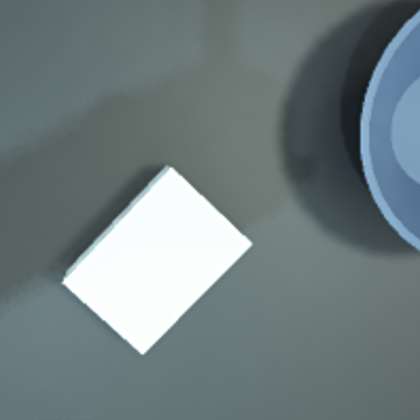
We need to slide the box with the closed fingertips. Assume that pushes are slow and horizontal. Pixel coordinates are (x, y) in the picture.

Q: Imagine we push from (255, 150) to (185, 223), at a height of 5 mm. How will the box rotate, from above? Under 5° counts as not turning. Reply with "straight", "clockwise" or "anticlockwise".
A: straight
